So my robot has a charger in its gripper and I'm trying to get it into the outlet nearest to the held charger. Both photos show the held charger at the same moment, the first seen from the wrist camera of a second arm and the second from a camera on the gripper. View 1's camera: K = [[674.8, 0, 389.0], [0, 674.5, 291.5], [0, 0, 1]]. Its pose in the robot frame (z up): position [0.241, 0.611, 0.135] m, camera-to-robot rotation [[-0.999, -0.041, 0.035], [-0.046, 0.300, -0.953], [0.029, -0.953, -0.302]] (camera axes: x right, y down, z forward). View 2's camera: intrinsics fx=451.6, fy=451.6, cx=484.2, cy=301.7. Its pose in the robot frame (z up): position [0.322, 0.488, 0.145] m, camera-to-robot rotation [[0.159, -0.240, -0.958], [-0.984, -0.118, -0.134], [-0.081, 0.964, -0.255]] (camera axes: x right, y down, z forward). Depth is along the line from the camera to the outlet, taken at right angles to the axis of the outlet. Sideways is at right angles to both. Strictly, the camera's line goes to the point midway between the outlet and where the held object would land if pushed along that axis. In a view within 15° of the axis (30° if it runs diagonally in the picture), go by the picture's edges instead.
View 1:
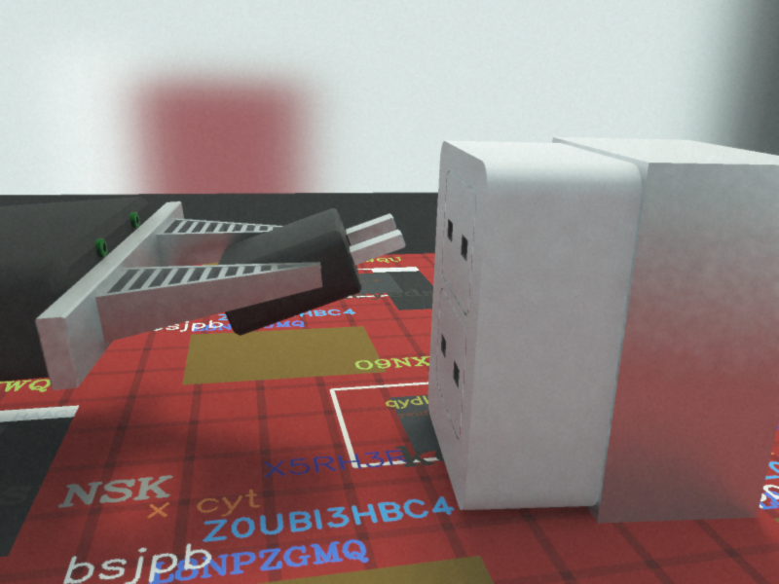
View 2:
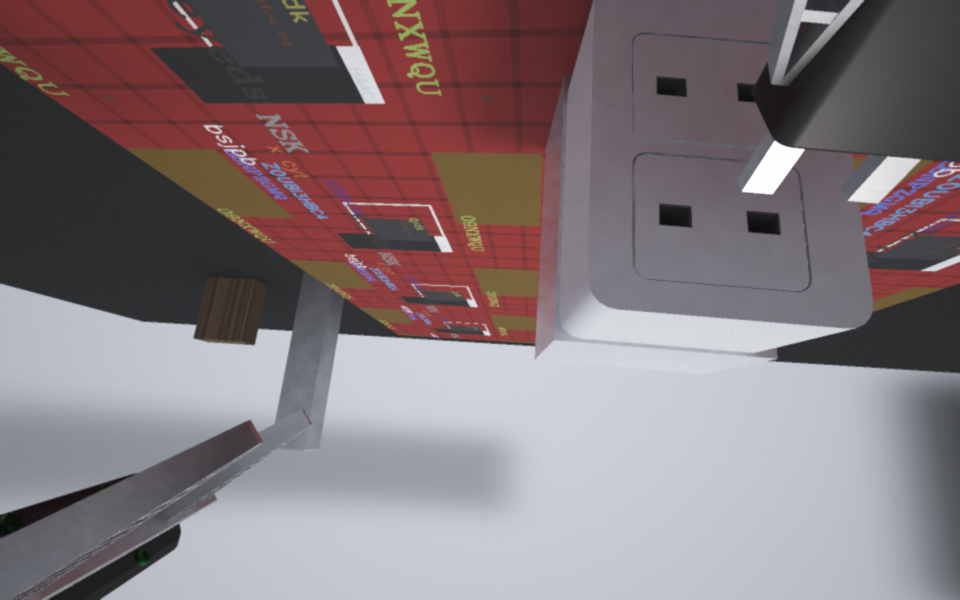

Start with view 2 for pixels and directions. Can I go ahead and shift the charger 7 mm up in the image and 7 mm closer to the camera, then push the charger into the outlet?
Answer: No. Tilt the charger's tail end 16 degrees down in the image and 14 degrees closer to the camera, pivoting on its leading end. Then make that move, and slide it straight in.
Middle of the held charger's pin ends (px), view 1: (398, 228)
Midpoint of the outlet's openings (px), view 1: (456, 238)
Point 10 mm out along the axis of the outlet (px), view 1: (422, 238)
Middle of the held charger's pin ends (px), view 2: (805, 192)
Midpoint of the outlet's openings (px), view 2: (719, 219)
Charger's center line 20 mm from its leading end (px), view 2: (875, 105)
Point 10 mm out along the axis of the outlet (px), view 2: (742, 200)
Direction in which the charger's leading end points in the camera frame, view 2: [-0.04, 0.58, 0.81]
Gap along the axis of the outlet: 16 mm
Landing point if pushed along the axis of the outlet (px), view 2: (759, 224)
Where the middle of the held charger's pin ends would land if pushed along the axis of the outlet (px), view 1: (450, 229)

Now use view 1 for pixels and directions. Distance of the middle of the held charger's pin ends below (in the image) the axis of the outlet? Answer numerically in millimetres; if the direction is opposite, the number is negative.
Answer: -3

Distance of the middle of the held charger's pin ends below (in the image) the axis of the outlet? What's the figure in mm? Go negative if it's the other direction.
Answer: -3
